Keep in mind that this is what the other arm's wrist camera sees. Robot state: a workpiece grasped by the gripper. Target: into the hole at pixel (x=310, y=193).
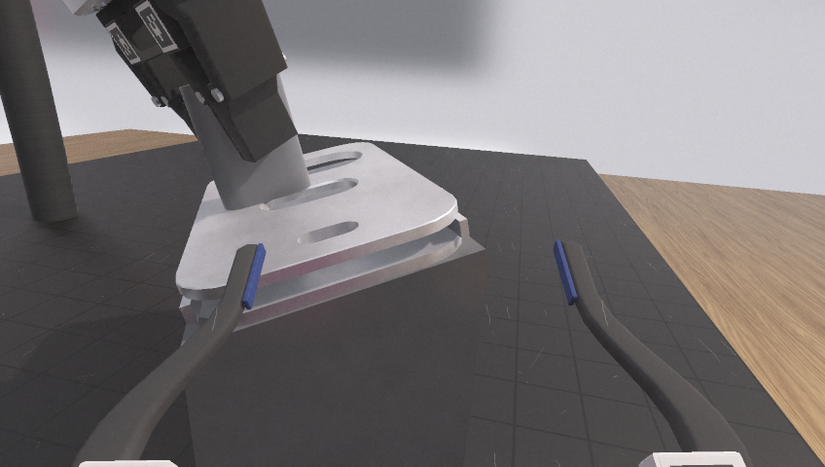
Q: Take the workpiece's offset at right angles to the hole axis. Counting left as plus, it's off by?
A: 17.7 mm
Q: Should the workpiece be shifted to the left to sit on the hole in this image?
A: No
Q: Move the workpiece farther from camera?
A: No
